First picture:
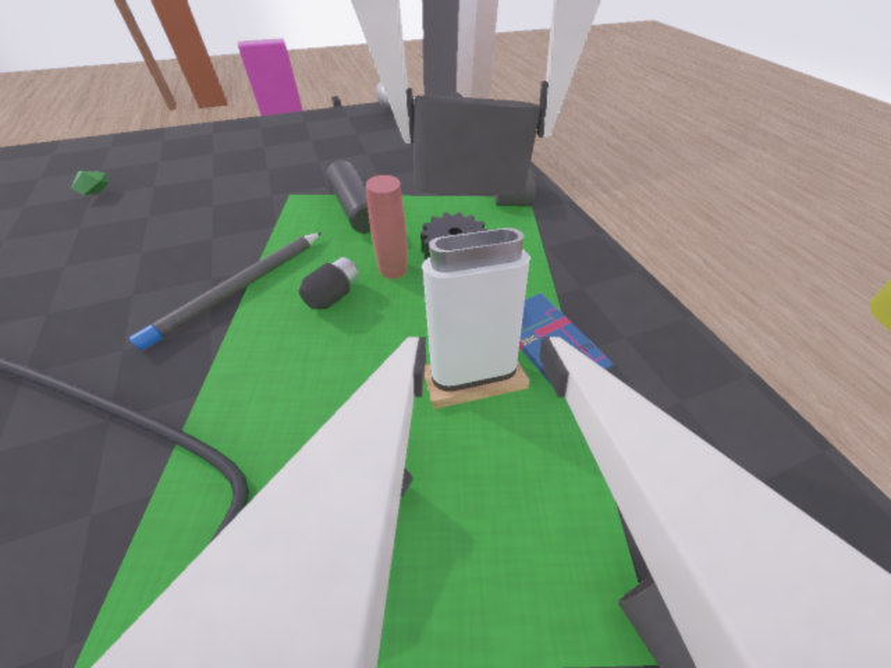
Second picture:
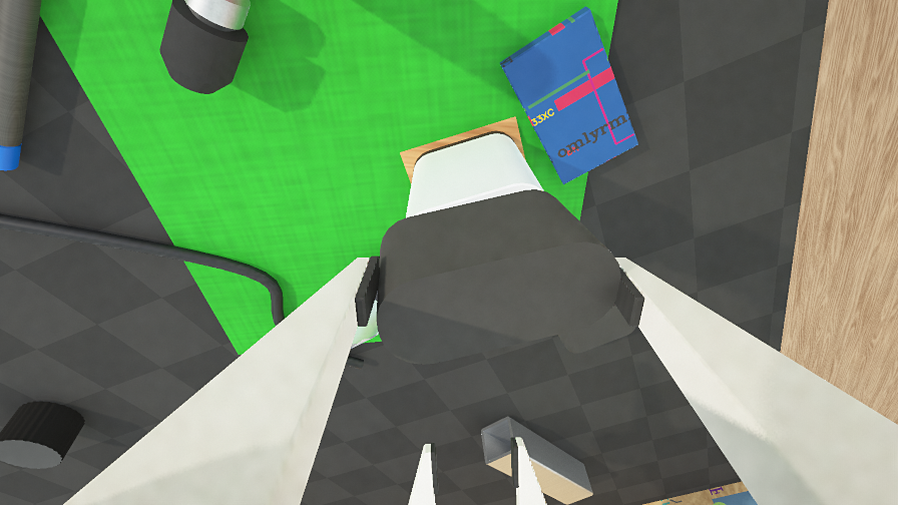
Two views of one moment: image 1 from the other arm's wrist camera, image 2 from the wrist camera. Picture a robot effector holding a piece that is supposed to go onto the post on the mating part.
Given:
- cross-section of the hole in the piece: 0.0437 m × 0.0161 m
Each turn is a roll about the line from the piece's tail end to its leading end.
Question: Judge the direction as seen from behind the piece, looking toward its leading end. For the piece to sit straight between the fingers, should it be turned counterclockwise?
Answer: no
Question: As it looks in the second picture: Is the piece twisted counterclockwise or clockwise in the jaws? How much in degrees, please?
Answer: counterclockwise, 11°
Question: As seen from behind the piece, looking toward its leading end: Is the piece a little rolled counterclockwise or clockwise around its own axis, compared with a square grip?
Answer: counterclockwise
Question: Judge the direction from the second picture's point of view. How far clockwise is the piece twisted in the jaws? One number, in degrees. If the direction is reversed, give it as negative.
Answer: -11
